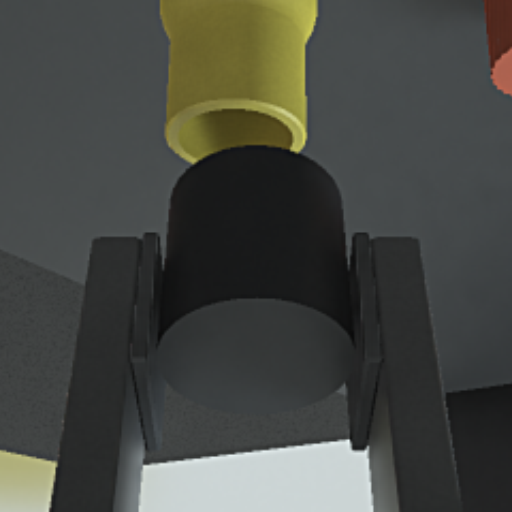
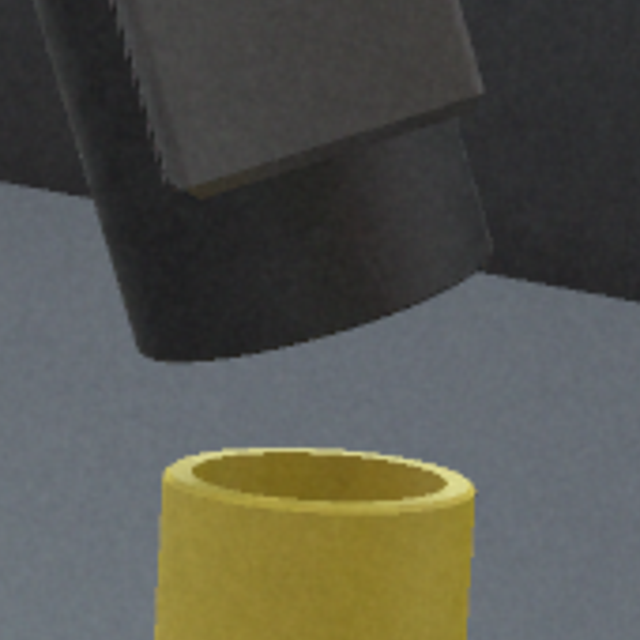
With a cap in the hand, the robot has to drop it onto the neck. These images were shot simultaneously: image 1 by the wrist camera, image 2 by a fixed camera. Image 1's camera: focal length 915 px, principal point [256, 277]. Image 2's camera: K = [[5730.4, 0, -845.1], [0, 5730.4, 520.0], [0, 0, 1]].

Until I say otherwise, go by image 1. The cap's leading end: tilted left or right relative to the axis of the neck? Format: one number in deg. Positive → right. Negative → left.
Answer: 0
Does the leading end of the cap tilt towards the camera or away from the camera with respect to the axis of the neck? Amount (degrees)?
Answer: Away, 19°
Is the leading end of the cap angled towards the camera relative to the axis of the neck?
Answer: No
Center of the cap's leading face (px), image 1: [256, 209]
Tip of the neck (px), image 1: [235, 139]
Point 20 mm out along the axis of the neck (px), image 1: [233, 250]
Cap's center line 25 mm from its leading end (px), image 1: [256, 333]
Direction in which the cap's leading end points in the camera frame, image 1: [0.00, -0.76, 0.65]
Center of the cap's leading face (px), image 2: [314, 301]
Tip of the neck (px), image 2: [318, 476]
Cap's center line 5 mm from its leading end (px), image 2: [296, 239]
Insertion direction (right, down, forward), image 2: [-0.01, 0.98, 0.21]
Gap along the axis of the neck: 12.9 mm
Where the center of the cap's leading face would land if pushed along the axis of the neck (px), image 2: [305, 467]
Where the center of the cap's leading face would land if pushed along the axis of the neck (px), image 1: [256, 138]
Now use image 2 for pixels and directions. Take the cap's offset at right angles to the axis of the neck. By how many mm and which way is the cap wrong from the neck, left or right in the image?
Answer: 1.1 mm left
